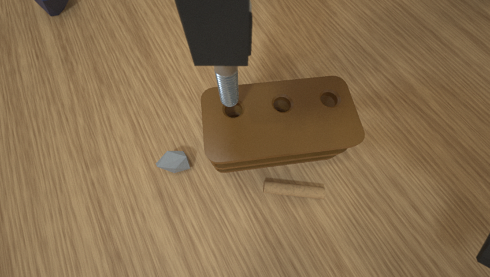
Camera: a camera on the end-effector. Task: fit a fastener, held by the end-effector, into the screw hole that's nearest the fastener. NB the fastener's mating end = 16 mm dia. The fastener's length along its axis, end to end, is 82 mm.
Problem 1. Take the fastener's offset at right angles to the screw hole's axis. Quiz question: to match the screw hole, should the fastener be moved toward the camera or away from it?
Toward it
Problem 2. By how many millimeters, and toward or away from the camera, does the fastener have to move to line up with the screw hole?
3.3 mm toward the camera.
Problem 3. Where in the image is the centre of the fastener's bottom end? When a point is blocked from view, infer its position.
(229, 99)
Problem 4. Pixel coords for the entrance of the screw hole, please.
(233, 108)
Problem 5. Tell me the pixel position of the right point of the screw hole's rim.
(242, 107)
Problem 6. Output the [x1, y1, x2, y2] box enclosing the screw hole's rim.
[224, 100, 242, 116]
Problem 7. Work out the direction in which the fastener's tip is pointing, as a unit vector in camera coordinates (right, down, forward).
[-0.02, 0.33, 0.95]
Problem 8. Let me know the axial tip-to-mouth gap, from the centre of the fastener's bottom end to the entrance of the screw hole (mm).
11.2
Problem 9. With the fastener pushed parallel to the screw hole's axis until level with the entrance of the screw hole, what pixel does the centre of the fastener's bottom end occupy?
(230, 105)
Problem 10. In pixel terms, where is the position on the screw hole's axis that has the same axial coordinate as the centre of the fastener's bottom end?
(233, 102)
